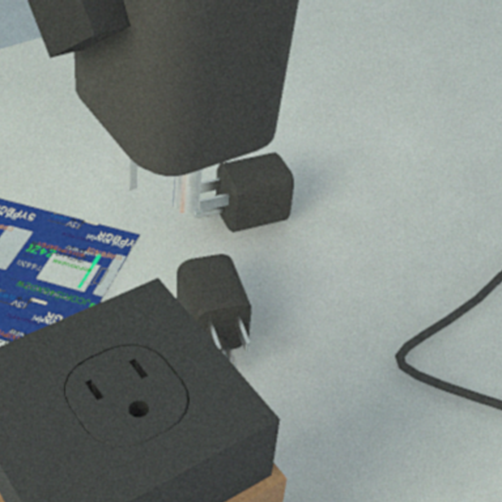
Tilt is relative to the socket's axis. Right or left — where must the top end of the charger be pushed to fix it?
It must be pushed to the left.

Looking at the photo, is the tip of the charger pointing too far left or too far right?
It's pointing too far left.

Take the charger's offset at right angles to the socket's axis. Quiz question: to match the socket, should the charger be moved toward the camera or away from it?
Away from it

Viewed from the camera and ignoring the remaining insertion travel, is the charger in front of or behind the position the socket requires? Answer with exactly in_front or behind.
in_front

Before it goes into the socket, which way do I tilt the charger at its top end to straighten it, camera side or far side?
Far side

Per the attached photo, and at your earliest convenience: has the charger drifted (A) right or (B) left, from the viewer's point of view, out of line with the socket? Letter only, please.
A

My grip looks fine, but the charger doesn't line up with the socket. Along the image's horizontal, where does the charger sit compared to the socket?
To the right of it.
